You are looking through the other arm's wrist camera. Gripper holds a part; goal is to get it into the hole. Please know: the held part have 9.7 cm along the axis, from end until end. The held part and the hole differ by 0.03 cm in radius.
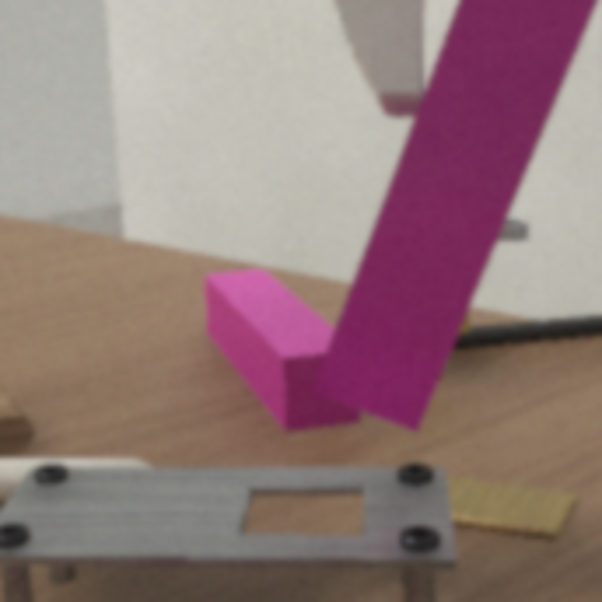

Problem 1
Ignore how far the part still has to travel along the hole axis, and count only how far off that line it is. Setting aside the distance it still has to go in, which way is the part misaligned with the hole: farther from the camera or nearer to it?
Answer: Farther
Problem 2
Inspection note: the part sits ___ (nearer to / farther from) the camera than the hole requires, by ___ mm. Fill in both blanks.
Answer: Farther from, 16.4 mm
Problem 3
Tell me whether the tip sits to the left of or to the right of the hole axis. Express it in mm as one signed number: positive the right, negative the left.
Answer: 11.3
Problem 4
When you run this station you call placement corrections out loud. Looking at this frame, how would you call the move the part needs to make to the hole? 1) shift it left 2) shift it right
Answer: 1
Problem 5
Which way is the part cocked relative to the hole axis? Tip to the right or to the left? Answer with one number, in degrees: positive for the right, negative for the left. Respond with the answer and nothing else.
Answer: -21
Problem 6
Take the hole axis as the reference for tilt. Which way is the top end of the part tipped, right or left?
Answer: It's tipped right.
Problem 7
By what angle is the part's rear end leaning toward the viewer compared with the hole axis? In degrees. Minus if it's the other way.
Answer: 1
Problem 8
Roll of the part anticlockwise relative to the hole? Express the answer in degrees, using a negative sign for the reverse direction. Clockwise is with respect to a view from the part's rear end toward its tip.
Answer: -4
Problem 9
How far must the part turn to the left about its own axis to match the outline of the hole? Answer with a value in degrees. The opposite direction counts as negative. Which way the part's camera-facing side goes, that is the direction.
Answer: -4
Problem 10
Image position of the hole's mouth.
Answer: (304, 508)
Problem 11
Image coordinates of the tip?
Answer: (368, 395)
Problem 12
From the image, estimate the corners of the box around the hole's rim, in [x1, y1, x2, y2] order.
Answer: [240, 485, 364, 533]
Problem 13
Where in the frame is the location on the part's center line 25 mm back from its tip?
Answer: (419, 264)
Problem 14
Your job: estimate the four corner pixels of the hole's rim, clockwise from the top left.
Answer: (252, 485), (364, 485), (362, 533), (240, 532)
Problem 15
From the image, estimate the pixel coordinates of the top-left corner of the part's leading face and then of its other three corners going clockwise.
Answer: (322, 361), (421, 397), (417, 432), (310, 392)
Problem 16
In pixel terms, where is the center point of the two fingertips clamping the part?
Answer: (513, 105)
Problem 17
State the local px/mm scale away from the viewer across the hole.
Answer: 2.4
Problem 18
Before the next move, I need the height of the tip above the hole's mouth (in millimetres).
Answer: 14.5
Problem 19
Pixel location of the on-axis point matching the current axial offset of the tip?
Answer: (302, 428)
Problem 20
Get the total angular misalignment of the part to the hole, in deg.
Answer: 21
